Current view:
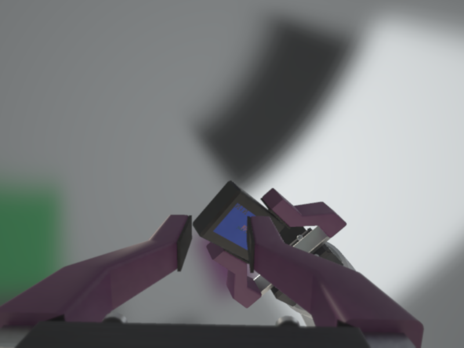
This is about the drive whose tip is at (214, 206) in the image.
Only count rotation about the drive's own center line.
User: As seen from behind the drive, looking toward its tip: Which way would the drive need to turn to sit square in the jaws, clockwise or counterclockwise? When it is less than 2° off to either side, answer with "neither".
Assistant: Counterclockwise
